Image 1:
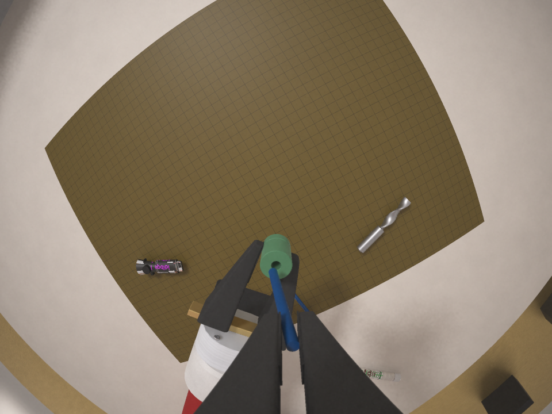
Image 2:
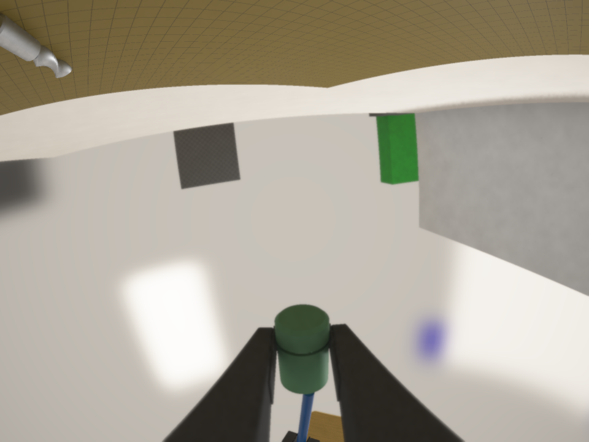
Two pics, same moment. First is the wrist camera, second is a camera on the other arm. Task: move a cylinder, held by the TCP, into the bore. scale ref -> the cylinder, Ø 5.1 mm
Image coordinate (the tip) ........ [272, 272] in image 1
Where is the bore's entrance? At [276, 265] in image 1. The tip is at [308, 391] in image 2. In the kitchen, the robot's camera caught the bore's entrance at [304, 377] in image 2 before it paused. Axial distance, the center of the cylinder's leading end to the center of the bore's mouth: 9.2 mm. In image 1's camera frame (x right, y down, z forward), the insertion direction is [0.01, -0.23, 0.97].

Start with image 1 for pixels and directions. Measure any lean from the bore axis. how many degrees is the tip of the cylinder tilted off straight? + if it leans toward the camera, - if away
-4°
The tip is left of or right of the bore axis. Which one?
Left
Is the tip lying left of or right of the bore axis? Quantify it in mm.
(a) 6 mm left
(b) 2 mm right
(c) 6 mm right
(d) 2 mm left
d
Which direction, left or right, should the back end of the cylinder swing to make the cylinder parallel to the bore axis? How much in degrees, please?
Left, 7°
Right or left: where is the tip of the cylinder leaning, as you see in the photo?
left
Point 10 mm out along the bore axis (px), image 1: [275, 273]
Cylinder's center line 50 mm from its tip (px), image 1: [285, 318]
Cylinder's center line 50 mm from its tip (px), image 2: [301, 440]
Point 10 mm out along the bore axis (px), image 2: [304, 392]
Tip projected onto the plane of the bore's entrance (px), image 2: [308, 377]
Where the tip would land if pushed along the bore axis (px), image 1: [273, 265]
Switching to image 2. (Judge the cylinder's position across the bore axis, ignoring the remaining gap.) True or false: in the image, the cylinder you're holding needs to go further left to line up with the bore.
True
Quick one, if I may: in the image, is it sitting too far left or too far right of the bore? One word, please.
right
